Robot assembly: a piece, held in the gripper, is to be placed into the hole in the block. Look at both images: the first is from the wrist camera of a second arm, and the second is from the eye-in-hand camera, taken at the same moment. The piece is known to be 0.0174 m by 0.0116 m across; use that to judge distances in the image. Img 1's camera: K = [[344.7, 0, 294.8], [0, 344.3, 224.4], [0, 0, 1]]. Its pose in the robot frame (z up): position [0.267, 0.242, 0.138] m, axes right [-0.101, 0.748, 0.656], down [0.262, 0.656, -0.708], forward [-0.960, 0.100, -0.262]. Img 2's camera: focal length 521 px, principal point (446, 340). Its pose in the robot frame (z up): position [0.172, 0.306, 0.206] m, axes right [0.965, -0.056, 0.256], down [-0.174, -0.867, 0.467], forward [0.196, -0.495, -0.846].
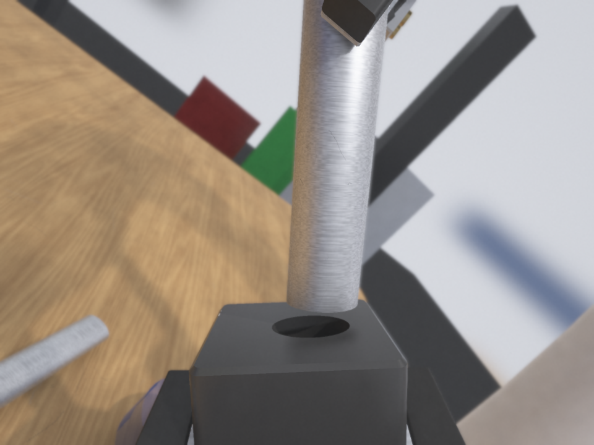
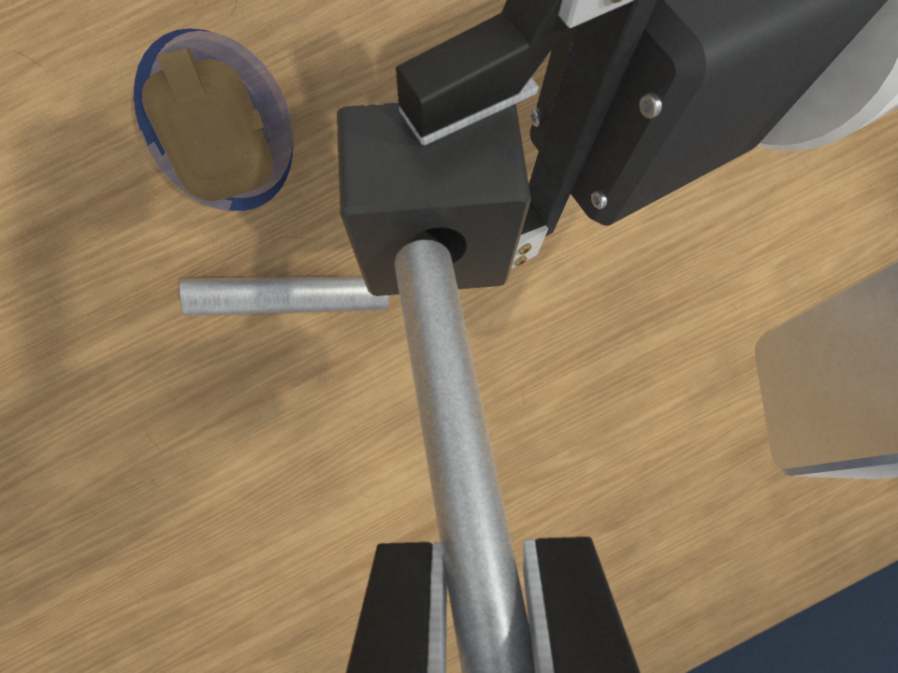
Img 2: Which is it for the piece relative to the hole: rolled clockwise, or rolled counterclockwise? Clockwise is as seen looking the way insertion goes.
Counterclockwise

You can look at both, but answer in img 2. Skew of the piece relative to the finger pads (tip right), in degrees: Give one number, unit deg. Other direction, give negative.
-9

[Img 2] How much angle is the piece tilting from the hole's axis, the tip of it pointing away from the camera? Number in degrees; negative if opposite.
5

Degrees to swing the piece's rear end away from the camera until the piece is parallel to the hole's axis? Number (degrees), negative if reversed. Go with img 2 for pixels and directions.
5

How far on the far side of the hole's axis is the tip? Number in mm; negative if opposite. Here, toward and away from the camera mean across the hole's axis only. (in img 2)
-3.1

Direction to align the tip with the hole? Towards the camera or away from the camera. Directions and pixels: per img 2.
Away

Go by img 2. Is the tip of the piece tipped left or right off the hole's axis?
Left

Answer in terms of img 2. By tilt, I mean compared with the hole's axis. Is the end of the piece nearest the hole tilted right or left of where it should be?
left

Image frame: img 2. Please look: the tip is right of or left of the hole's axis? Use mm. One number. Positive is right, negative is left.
-3.2

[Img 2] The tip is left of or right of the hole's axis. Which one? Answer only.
Left
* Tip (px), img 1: (321, 301)
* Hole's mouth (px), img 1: (310, 325)
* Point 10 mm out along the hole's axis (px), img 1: (309, 284)
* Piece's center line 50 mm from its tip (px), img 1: (339, 82)
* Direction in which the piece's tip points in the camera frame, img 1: [-0.06, 0.98, 0.21]
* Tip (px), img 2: (423, 263)
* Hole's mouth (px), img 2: (437, 249)
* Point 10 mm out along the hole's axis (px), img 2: (441, 292)
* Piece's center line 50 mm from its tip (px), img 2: (471, 517)
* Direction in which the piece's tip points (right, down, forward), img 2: [-0.18, -0.91, 0.37]
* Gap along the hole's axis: 4.6 mm
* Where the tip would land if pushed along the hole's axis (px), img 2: (421, 243)
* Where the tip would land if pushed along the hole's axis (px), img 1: (322, 319)

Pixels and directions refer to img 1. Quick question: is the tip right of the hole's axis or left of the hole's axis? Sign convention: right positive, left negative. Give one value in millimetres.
2.8

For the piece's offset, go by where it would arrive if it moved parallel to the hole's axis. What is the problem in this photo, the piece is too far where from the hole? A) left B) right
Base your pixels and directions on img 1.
B

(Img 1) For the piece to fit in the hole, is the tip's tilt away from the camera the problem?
Yes

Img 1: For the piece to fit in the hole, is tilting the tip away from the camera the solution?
No
